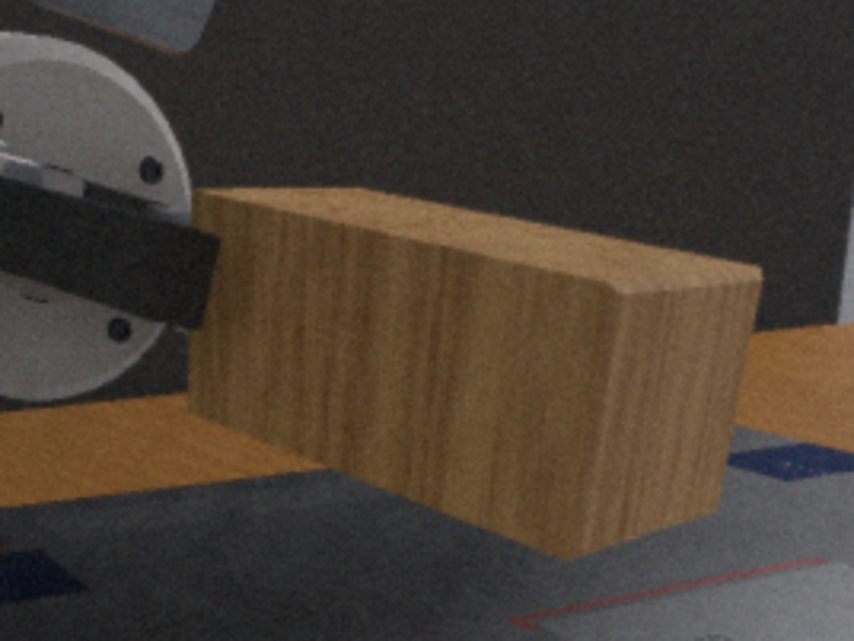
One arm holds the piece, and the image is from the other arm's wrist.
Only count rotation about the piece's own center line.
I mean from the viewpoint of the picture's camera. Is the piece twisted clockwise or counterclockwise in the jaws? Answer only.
counterclockwise
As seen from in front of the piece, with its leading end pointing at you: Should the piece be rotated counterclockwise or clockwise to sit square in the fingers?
clockwise
